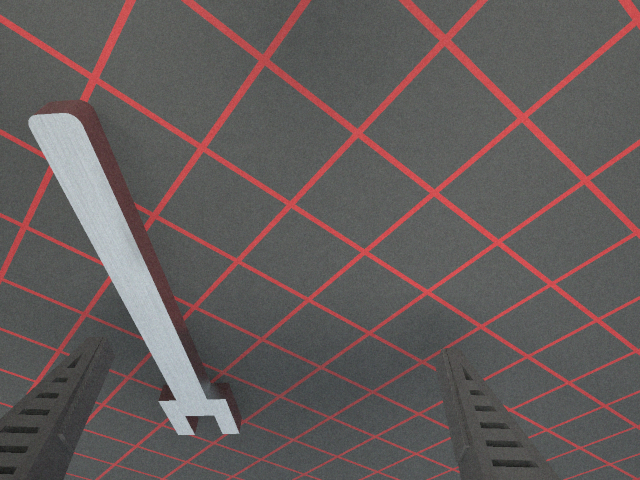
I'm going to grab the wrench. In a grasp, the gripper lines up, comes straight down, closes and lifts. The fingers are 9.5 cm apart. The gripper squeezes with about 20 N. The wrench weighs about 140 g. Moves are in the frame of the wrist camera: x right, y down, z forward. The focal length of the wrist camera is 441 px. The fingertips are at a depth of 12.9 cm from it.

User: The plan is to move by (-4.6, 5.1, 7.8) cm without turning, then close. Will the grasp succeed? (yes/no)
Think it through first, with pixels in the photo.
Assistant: Open fingertips: (92, 415) and (295, 421)
Their height above the table: 0.3 cm
Way in: clear.
The fingers overlap it by 0.5 cm from their tips.
Width at the pads: 2.9 cm
Once gripped, the pads press on it head-on.
Weight: about 140 g
Center of mass: (164, 331), 6.7 cm horizontally from the middle of where it's gripped
The pads can hold that.
Answer: yes

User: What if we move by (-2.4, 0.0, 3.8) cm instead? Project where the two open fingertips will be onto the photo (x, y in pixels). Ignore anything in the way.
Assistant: (94, 322) and (347, 330)

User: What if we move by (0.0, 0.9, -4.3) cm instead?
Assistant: (8, 447) and (496, 461)

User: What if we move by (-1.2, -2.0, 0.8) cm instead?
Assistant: (85, 277) and (392, 287)
